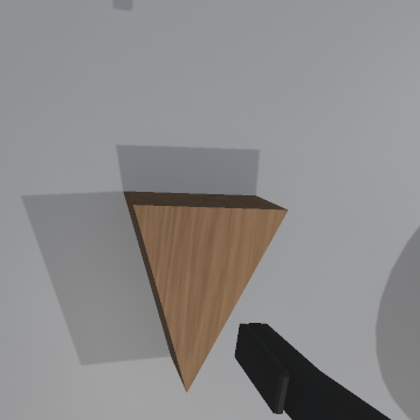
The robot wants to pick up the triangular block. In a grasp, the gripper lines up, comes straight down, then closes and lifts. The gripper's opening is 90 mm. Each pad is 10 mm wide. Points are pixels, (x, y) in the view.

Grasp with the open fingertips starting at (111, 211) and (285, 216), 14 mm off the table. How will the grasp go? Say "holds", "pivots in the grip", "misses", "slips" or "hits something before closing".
holds
